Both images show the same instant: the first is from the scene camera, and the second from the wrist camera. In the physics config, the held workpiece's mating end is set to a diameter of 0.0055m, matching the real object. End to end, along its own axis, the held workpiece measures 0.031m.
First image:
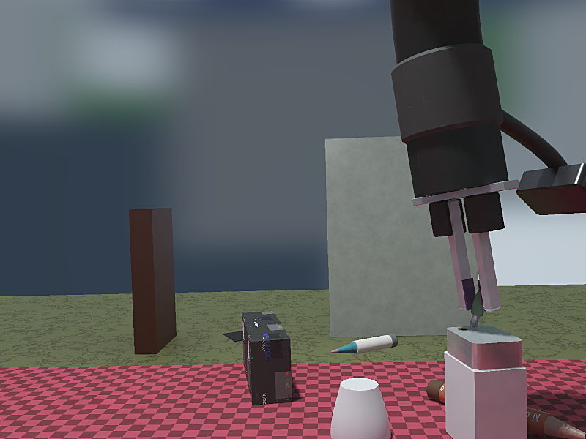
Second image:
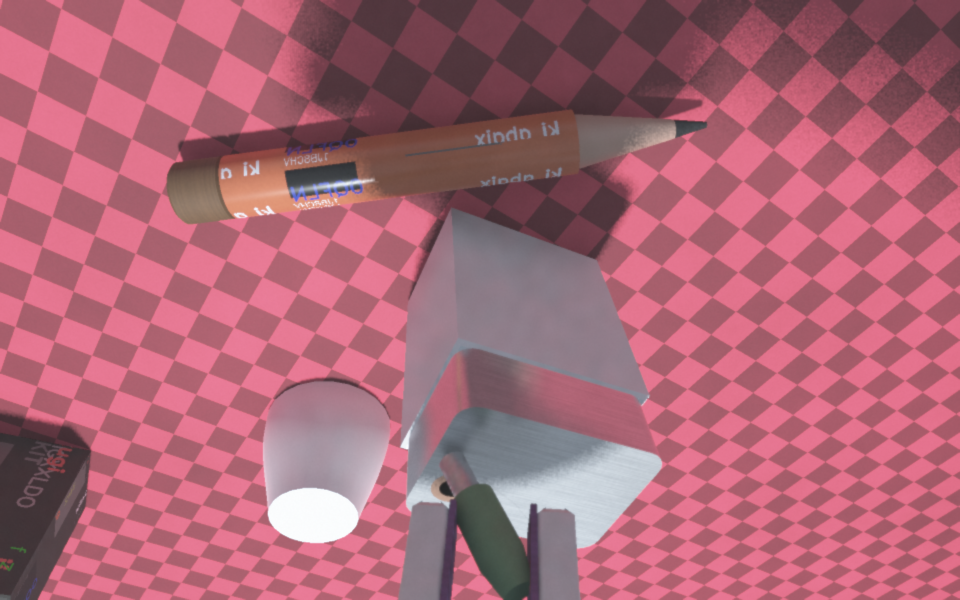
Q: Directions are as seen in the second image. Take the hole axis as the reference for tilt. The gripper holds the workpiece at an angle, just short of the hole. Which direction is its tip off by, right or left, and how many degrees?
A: Left, 21 degrees
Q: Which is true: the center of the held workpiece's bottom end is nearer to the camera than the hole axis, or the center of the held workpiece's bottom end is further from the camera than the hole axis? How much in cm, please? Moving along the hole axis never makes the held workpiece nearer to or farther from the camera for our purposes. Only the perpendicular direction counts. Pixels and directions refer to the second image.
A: Nearer, 1.1 cm
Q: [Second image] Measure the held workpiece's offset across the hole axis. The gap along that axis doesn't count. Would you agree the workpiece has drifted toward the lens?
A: Yes
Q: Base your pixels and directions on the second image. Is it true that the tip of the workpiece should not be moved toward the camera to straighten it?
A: Yes
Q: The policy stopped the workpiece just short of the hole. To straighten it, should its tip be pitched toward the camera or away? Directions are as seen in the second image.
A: Its tip should be pitched away from the camera.
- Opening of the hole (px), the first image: (463, 329)
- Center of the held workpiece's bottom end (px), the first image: (473, 325)
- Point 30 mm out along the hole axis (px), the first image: (462, 289)
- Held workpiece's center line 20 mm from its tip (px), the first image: (479, 302)
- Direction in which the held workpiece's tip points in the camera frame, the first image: [-0.13, 0.93, 0.35]
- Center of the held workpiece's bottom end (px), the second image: (450, 458)
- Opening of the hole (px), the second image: (452, 488)
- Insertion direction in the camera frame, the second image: [-0.06, -0.59, 0.81]
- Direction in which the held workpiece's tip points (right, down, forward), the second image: [-0.41, -0.56, 0.72]
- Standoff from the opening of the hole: 0.1 cm
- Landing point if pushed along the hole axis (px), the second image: (450, 455)
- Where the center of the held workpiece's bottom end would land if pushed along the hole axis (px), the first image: (473, 327)
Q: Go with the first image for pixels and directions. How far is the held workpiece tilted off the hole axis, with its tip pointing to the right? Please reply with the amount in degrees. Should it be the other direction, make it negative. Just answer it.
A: -14
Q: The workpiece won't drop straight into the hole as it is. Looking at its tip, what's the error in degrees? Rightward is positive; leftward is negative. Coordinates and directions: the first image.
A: -14°
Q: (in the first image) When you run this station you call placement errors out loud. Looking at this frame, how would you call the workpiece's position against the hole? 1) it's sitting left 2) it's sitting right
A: 2
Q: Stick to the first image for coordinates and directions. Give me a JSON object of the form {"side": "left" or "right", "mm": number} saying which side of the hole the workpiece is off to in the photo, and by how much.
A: {"side": "right", "mm": 7}
